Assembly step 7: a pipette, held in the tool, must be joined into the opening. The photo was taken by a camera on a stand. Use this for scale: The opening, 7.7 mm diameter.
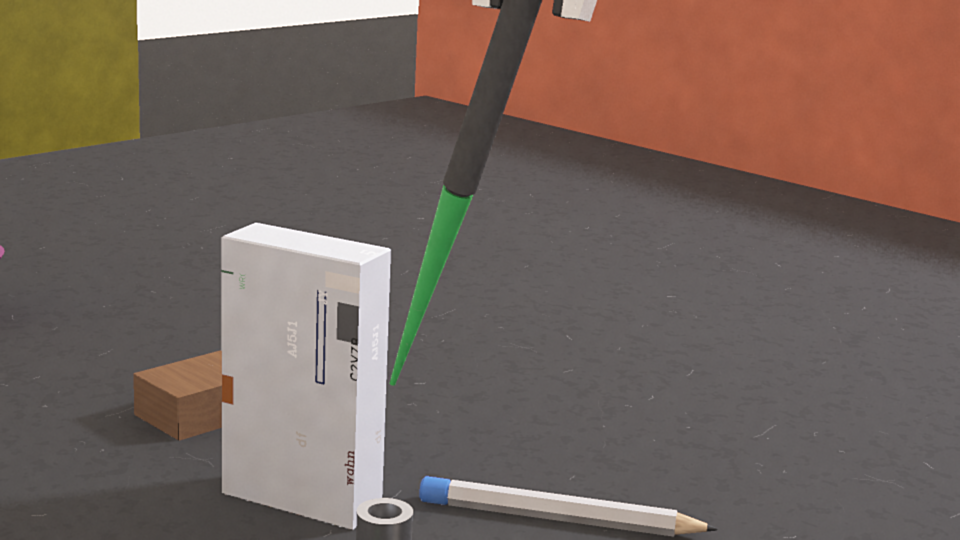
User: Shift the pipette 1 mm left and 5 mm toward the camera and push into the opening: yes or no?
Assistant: No. Tilt the pipette's top 14 degrees left and 11 degrees away from the camera, pivoting on its tip. Then make that move, and push it straight in.

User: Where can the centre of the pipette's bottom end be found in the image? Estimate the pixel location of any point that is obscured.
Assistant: [392, 383]

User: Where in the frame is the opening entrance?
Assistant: [384, 510]

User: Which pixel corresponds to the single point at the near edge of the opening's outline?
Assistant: [384, 519]

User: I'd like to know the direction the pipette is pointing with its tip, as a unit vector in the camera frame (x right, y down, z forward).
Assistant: [-0.30, 0.85, 0.44]

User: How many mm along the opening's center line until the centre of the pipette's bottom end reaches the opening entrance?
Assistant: 28 mm

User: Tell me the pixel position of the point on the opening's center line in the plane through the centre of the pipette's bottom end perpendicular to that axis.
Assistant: [389, 392]

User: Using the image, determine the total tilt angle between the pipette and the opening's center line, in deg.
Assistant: 18 degrees
